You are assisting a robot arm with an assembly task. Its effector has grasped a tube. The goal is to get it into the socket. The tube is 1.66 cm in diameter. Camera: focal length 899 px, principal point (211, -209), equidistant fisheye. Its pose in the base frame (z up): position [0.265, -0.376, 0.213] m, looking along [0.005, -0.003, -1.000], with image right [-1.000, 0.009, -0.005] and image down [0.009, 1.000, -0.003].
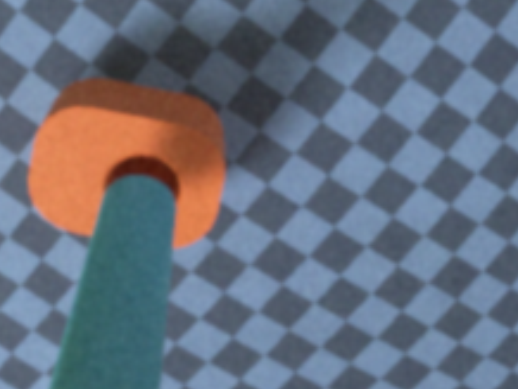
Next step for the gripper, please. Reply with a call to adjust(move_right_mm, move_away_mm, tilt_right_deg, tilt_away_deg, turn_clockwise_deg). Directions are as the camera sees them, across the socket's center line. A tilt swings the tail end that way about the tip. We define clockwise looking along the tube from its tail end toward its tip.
adjust(0.2, -0.1, 0, 0, 0)
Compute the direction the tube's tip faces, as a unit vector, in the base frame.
[0.00, 0.00, -1.00]
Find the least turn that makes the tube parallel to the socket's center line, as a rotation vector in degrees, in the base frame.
[0, 0, 0]
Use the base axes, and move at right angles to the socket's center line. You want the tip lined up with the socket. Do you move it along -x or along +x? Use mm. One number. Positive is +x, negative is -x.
-0.2
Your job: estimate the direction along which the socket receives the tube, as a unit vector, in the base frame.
[0.00, 0.00, -1.00]
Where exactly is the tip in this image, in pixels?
(138, 208)
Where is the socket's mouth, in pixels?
(143, 189)
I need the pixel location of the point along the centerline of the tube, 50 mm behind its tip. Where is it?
(115, 334)
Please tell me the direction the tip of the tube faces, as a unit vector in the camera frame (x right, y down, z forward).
[0.00, 0.00, 1.00]
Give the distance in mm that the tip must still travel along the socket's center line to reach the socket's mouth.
10.3 mm
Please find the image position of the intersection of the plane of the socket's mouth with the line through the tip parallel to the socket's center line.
(142, 189)
